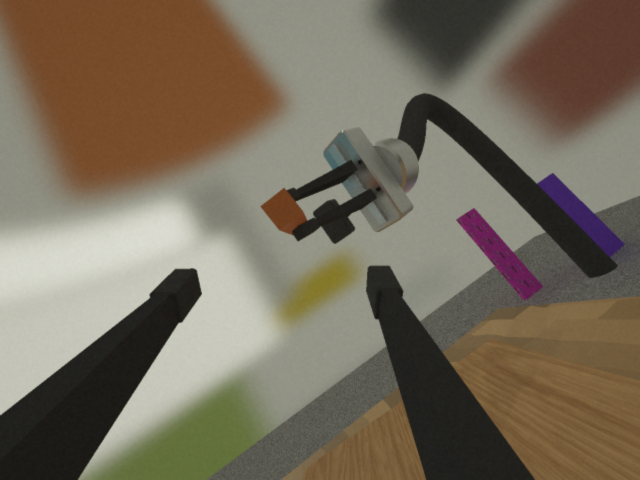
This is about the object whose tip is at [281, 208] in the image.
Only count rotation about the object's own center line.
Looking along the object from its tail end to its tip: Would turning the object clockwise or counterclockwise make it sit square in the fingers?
Counterclockwise
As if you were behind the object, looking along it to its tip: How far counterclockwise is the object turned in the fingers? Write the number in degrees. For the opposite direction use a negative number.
-5
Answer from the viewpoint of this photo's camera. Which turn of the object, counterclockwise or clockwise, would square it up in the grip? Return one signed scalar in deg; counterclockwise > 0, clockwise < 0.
-5
